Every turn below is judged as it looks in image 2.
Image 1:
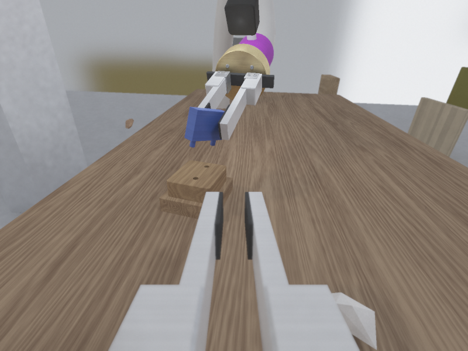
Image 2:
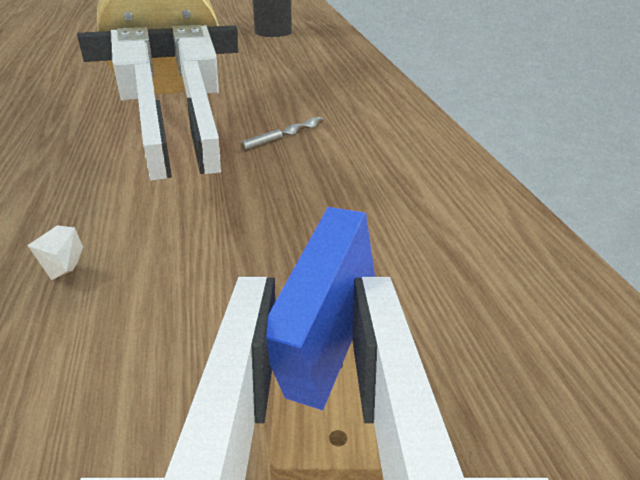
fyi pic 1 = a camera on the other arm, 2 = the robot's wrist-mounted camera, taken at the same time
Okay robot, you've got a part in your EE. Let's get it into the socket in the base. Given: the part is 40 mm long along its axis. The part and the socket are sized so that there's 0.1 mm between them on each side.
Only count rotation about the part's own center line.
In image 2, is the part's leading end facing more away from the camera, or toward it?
away

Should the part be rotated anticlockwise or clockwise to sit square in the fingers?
anticlockwise
